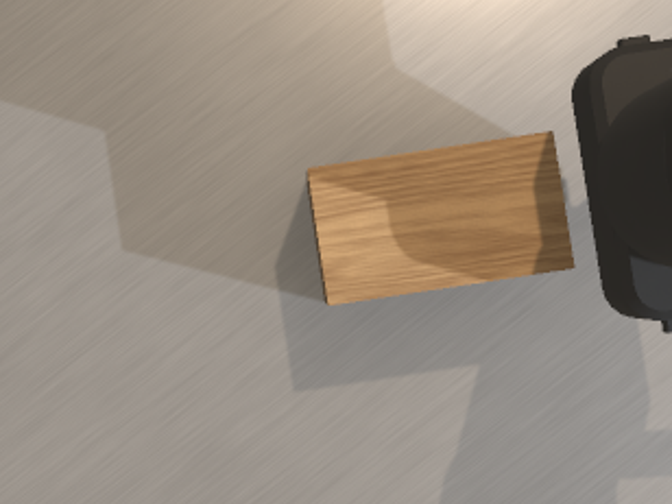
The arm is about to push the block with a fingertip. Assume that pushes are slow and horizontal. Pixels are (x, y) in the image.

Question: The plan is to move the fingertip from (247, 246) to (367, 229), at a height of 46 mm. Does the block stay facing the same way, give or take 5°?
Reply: Yes.
